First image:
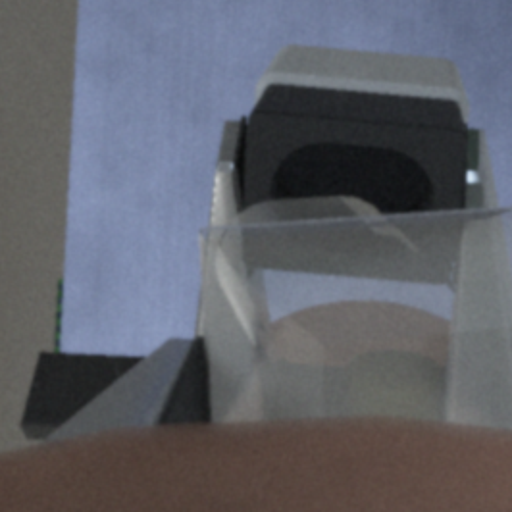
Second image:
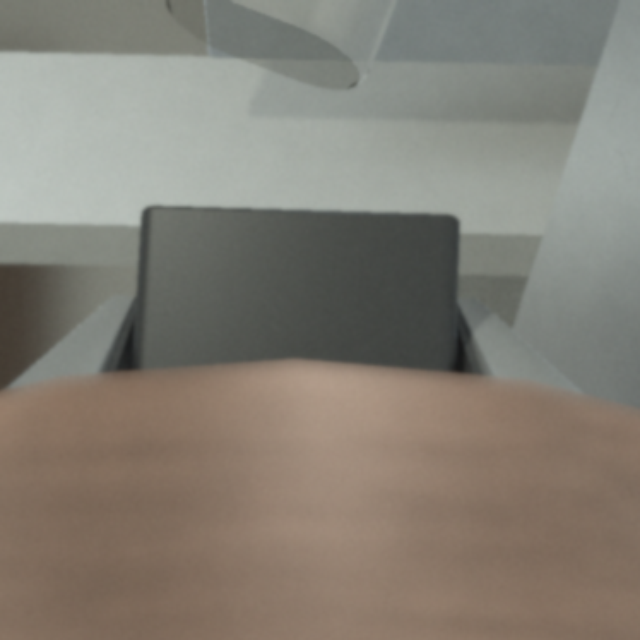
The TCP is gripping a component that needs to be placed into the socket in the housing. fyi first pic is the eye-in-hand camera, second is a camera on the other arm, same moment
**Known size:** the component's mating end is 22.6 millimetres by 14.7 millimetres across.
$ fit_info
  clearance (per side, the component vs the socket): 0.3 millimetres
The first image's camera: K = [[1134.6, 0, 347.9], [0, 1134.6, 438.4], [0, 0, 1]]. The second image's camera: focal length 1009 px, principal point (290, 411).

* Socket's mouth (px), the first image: (351, 200)
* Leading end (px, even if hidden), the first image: (303, 254)
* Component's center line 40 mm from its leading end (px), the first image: (409, 387)
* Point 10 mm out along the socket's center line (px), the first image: (349, 220)
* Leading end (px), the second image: (263, 42)
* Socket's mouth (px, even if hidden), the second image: (304, 237)
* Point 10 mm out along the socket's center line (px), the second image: (309, 142)
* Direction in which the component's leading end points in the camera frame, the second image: [-0.36, 0.93, -0.04]
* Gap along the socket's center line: 19.6 mm
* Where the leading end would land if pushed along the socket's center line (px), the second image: (253, 230)
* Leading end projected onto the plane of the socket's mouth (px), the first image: (314, 212)

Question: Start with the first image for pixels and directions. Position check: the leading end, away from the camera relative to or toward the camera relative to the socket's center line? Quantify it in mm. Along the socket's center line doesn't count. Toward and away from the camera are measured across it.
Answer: Away, 2.6 mm

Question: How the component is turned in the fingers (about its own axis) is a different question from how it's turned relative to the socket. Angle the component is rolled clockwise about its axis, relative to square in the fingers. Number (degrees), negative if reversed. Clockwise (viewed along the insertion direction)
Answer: 0

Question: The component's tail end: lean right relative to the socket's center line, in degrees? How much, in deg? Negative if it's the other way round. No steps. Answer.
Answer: 18

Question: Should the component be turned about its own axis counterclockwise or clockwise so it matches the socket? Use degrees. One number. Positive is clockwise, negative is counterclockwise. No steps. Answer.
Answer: 4

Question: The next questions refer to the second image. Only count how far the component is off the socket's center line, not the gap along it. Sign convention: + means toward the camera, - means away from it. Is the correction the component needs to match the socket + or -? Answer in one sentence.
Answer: The correction is -.

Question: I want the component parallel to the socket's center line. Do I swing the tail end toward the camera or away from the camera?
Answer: Away

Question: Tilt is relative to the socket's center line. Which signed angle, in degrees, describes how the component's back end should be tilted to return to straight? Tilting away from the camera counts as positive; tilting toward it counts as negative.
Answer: +2°

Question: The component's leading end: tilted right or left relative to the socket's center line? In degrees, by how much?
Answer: Left, 18°

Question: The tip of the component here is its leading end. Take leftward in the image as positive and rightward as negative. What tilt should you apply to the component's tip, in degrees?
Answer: -18°
